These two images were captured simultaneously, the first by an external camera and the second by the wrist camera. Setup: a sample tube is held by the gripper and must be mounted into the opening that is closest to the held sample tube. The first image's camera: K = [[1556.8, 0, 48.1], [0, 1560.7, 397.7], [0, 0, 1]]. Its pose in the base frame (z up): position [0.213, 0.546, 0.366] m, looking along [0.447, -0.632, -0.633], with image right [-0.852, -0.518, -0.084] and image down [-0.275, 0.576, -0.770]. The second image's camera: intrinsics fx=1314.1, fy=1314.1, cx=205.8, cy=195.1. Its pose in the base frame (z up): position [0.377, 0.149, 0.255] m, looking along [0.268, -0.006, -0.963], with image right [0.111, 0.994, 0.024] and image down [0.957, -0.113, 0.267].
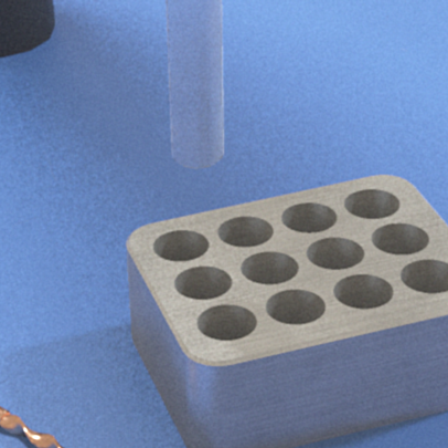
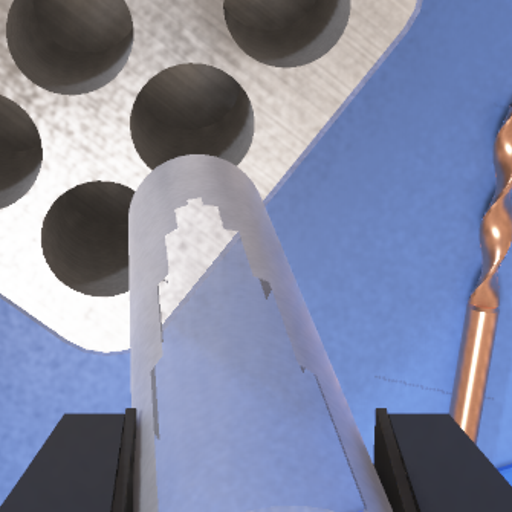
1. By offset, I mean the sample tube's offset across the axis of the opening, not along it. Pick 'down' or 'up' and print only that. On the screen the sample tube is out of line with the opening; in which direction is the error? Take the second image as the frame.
down

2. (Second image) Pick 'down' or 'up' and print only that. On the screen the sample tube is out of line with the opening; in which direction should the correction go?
up

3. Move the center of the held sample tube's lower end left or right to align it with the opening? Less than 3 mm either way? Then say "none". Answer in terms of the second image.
none

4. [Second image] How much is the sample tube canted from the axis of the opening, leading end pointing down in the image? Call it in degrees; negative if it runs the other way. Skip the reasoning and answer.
+1

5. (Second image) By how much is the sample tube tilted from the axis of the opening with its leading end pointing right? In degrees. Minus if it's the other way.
-2

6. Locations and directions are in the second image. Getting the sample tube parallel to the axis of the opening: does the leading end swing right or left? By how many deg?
Right, 2°

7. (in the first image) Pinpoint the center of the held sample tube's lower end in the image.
(197, 155)

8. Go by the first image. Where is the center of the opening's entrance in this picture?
(203, 282)

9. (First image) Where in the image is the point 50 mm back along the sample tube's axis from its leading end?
(194, 19)

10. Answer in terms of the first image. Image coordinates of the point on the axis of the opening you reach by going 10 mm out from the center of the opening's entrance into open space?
(202, 259)

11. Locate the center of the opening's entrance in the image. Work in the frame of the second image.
(192, 124)

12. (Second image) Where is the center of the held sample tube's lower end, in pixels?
(196, 219)

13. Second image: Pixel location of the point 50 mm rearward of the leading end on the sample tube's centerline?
(226, 363)

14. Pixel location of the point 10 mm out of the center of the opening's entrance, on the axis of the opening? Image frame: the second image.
(193, 138)

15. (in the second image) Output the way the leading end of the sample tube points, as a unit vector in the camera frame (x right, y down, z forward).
[-0.06, -0.24, 0.97]

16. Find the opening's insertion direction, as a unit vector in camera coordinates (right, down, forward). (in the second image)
[-0.02, -0.27, 0.96]

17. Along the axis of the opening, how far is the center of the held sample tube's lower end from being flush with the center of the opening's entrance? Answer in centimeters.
5.13 cm

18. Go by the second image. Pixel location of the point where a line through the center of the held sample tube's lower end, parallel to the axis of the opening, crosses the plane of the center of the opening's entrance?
(190, 130)

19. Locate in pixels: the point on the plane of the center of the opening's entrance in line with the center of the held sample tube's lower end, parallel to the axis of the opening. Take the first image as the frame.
(201, 281)
